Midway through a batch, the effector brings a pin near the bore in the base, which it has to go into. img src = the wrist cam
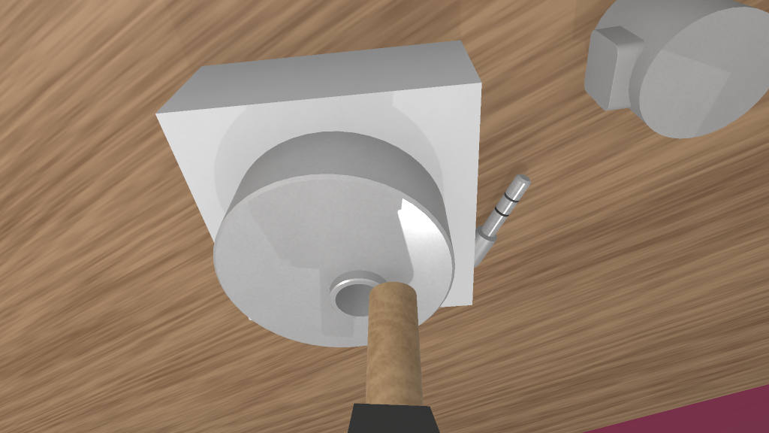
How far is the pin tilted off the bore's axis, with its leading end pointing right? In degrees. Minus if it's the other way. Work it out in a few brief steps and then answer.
Leading end at (392,296)
20 mm back along its center line: (393,365)
If it were straight, that would be at (394,360)
The difference has a component of 0.4 px left
At about 4.19 px/mm, that's 0.4 / 4.19 = 0.1 mm
Its tail end leans asin(0.1 / 20) = 0° that way
Answer: 0

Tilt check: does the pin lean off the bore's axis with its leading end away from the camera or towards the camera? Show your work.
If it were straight, the pin would be seen about 48° from end-on
It's seen about 55° from end-on
Its tail end leans 55 - 48 = 7° away from the camera, so its leading end points towards the camera
Answer: Towards

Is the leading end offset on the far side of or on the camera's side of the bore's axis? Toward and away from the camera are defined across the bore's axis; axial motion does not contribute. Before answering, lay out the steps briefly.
Leading end at (392,296), bore at (359,300)
Gap along the axis ≈ 2.0 mm
Pushed straight in, it lands at (392,290)
Its miss has a component of 10.7 px towards the camera
Scale that way ≈ 2.41 px/mm
Offset = 10.7 / 2.41 = 4.4 mm
Answer: Camera's side

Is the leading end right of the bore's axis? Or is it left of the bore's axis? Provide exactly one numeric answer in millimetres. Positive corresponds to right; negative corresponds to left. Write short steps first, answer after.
Leading end at (392,296), bore at (359,300)
Gap along the axis ≈ 2.0 mm
Pushed straight in, it lands at (392,290)
Its miss has a component of 32.8 px right
Scale that way ≈ 3.57 px/mm
Offset = 32.8 / 3.57 = 9.2 mm
Answer: +9.2

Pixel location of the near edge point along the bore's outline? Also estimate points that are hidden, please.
(359,284)

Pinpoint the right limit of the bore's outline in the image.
(384,301)

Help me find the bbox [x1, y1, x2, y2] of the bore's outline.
[335, 284, 384, 316]

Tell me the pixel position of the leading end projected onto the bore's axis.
(359,306)

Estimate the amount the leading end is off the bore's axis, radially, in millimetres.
10.2
